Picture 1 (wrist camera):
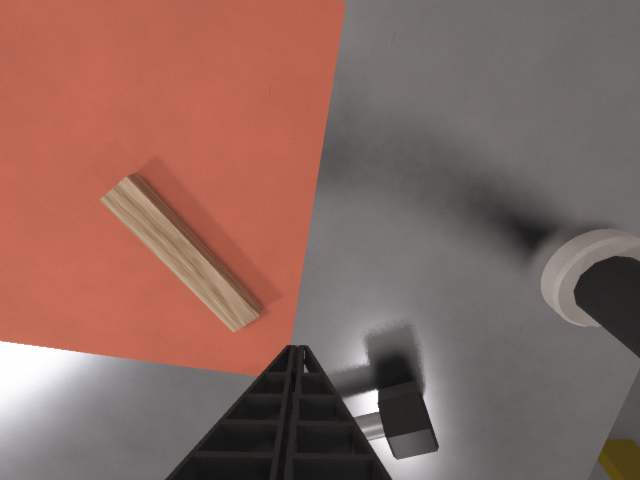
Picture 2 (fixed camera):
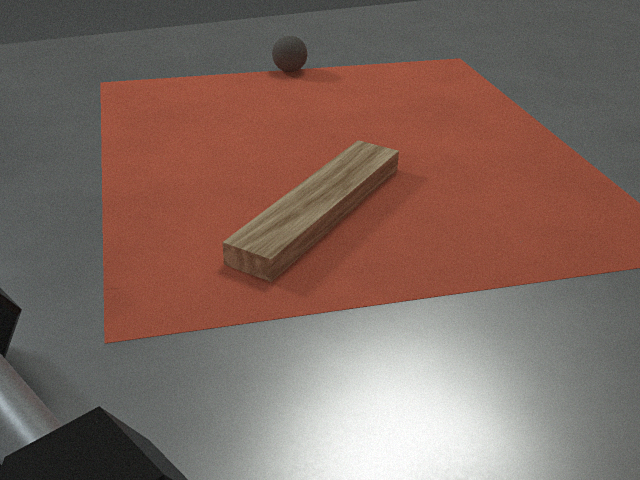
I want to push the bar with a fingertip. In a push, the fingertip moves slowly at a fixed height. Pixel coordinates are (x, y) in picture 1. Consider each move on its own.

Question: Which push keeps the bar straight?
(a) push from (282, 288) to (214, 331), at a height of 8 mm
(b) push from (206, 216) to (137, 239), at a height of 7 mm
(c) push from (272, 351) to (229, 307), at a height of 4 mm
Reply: (c)

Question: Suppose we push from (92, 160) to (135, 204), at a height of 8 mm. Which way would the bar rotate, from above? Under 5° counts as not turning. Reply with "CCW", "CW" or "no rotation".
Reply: no rotation

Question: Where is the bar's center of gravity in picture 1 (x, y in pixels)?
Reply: (188, 258)
